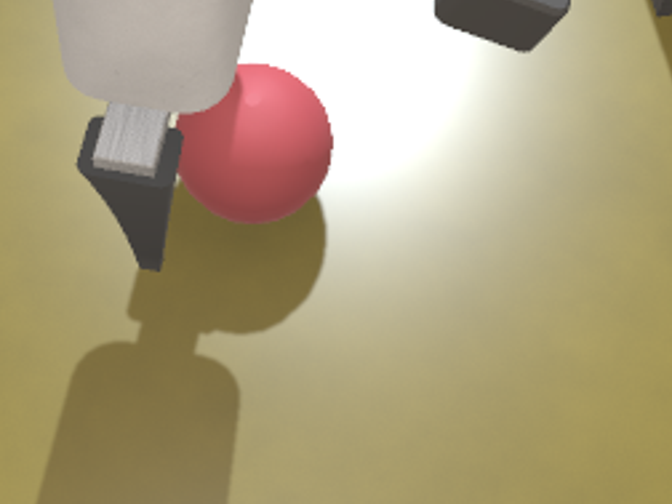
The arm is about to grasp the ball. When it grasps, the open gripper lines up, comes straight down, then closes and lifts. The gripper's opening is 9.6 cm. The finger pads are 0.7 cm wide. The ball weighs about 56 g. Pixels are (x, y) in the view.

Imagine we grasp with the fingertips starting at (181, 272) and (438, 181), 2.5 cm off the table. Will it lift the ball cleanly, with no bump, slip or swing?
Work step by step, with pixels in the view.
Way in: clear.
Between the pads: nothing. They close 0.5 cm to the side of it.
Answer: No
